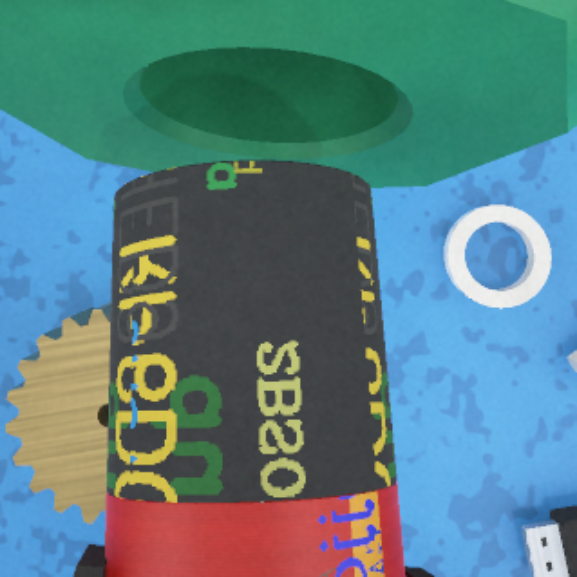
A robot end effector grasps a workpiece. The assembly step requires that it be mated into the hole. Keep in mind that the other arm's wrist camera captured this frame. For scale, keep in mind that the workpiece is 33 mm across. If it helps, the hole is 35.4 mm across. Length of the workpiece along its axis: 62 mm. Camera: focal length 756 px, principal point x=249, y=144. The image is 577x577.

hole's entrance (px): x=266, y=112
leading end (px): x=242, y=196
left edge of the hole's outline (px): x=138, y=102
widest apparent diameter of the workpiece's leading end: 257 px
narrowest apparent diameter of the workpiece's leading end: 67 px
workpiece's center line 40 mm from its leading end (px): x=253, y=540
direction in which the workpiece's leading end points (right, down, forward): [-0.03, -0.95, 0.32]
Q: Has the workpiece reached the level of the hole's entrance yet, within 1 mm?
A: no
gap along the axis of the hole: 12.6 mm
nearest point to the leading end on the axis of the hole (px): x=259, y=201
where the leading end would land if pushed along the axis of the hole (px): x=250, y=106
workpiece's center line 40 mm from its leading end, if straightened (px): x=213, y=539
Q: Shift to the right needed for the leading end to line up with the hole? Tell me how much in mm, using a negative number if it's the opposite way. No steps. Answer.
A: +2.3
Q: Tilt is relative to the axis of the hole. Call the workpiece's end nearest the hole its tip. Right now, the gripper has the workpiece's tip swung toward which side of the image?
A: Left
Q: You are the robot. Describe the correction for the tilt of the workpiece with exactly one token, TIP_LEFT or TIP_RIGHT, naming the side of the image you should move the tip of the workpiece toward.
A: TIP_RIGHT
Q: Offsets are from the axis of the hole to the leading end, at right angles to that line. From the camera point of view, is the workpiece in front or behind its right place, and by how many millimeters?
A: In front, 1.7 mm
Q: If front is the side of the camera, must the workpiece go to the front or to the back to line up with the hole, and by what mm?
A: To the back, 1.7 mm.
